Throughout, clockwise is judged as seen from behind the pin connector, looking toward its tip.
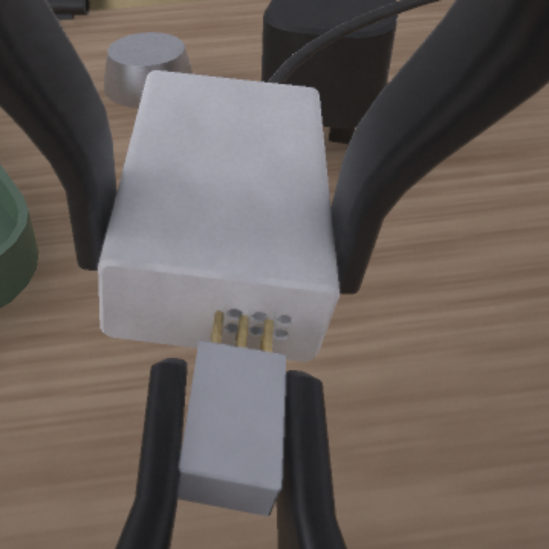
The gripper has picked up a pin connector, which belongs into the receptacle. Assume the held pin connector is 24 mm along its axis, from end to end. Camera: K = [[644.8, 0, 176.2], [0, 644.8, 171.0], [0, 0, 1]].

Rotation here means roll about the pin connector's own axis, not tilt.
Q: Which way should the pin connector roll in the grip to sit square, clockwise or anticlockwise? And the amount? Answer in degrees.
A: 0°

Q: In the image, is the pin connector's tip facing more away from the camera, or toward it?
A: away
